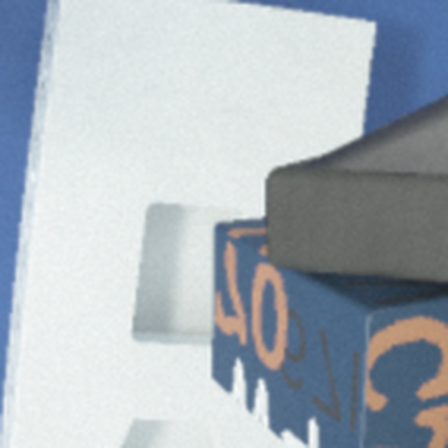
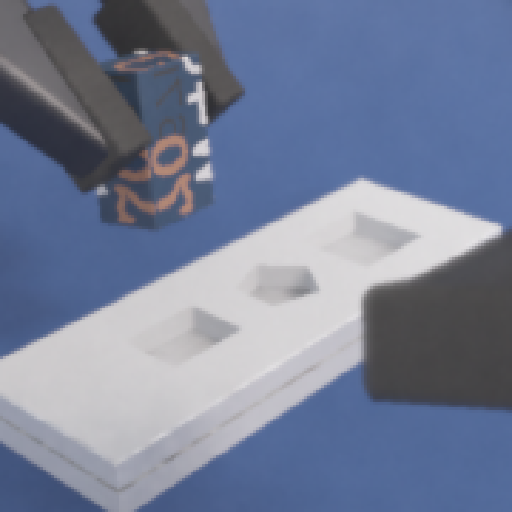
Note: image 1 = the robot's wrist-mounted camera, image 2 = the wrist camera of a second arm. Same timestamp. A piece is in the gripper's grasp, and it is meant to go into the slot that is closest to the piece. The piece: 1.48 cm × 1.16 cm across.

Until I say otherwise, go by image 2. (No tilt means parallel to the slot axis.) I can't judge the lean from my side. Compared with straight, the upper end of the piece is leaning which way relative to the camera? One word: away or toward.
away
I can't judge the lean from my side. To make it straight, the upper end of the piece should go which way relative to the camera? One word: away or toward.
toward
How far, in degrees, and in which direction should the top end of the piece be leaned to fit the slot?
3° to the right
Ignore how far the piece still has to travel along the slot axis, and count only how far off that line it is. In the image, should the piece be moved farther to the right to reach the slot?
Yes
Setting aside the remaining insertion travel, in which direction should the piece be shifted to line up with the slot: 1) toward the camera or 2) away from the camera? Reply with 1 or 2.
2
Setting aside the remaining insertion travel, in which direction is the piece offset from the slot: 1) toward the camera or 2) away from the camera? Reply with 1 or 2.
1
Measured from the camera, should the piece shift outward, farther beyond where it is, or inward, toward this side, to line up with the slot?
Outward
